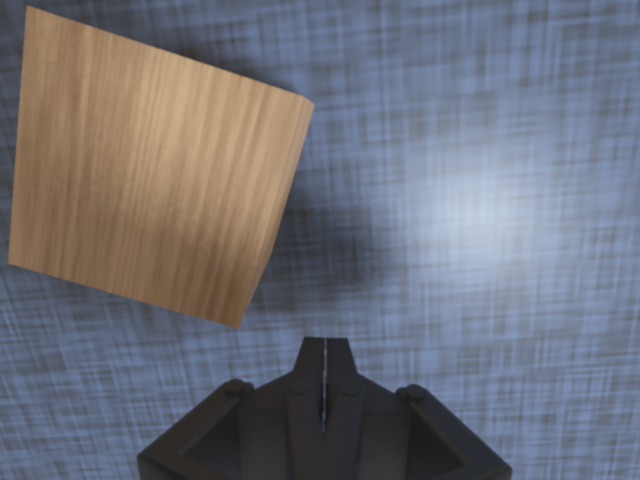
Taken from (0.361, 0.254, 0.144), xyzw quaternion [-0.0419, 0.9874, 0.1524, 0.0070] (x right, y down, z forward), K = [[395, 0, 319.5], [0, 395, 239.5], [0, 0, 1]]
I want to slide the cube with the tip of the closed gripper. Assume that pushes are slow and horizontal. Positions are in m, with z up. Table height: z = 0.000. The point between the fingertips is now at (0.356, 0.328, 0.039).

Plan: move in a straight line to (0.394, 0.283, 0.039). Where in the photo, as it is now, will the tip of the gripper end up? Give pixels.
(203, 218)

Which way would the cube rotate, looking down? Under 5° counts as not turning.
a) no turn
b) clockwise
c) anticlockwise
b
